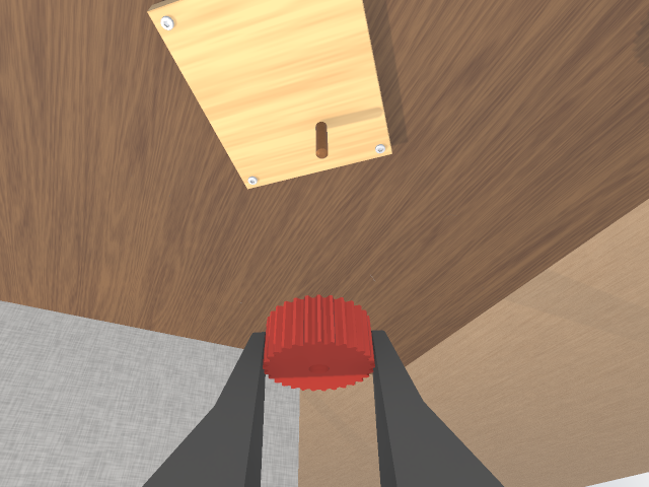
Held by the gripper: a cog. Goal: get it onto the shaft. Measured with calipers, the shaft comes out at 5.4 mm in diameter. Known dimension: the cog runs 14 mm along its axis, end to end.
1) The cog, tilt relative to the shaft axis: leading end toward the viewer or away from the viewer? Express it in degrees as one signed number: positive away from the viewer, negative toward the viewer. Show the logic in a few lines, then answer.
If it were straight, the cog would be seen about 60° from end-on
It's seen about 59° from end-on
Its back end leans 60 - 59 = 1° toward the viewer, so its leading end points away from the viewer
Final answer: 1
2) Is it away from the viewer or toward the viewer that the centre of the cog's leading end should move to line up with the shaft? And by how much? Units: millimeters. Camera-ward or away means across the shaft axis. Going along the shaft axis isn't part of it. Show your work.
Leading end at (318, 324), shaft at (322, 155)
Gap along the axis ≈ 84.3 mm
Pushed straight on, it lands at (316, 152)
Its miss has a component of 3.4 px toward the viewer
Scale that way ≈ 1.92 px/mm
Offset = 3.4 / 1.92 = 1.8 mm
Final answer: 1.8 mm away
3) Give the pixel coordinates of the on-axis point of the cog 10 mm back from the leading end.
(318, 356)
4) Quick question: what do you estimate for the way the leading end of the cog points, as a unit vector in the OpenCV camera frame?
[-0.02, -0.74, 0.67]
